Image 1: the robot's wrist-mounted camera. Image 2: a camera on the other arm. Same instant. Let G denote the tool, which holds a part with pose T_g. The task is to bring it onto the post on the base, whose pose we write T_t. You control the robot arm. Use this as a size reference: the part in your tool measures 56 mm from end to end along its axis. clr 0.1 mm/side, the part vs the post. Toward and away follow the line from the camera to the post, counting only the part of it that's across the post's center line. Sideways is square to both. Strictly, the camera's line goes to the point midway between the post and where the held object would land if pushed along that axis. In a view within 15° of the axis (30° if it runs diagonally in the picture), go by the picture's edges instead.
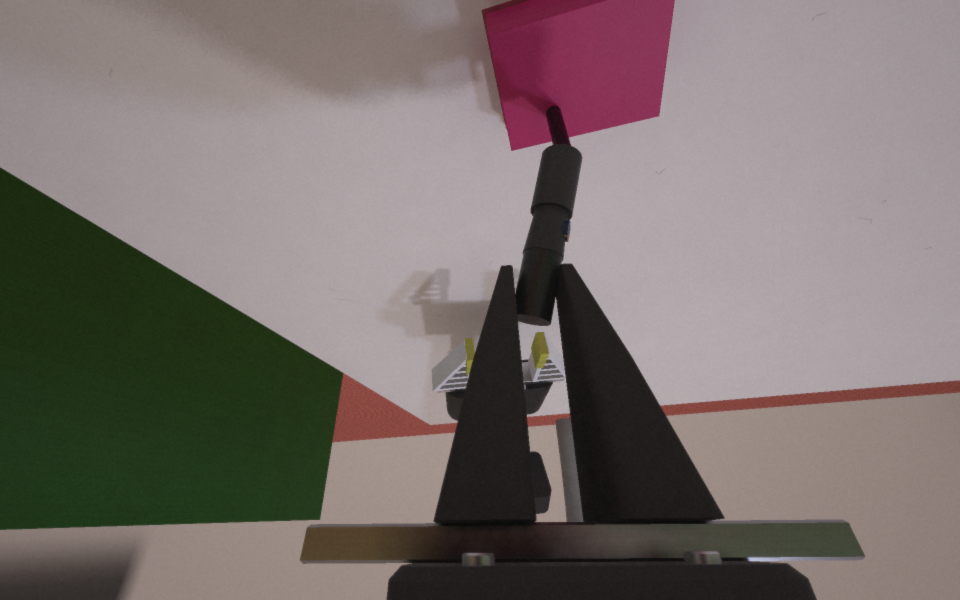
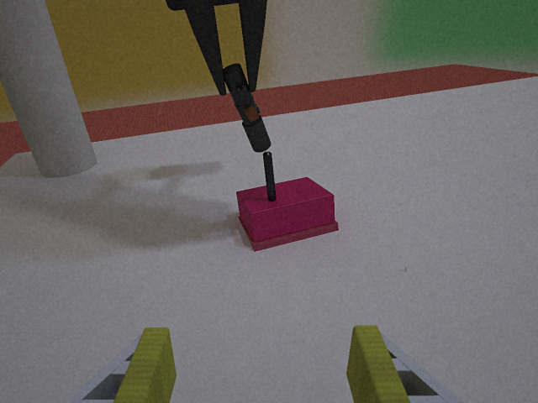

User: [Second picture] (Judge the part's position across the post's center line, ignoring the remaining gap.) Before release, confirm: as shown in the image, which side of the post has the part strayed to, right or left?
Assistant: Left
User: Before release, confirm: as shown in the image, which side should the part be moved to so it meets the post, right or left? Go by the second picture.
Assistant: Right
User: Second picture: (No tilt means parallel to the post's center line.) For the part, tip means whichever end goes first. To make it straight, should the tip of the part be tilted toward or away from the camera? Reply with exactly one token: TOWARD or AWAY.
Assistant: TOWARD
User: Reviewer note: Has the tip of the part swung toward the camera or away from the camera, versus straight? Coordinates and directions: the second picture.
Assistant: The tip has swung 22° away from the camera.
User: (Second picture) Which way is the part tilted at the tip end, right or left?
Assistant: Right
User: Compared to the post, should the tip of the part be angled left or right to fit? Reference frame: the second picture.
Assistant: Left.
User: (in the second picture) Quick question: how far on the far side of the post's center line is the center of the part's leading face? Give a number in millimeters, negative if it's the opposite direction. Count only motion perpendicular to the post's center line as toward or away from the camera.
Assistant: 4.3
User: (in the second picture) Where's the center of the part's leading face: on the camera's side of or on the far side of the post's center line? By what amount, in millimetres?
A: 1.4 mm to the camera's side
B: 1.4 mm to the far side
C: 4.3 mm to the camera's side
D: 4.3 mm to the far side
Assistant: D
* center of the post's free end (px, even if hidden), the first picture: (566, 162)
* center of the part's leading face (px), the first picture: (561, 156)
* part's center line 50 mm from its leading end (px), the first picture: (534, 300)
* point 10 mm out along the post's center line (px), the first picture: (571, 180)
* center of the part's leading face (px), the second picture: (262, 146)
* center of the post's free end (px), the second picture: (267, 152)
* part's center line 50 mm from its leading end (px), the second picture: (235, 78)
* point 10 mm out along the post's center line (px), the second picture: (265, 137)
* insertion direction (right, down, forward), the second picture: [0.11, 0.92, 0.38]
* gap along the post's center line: 3.3 mm
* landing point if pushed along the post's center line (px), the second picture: (262, 151)
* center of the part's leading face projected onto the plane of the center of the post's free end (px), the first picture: (560, 151)
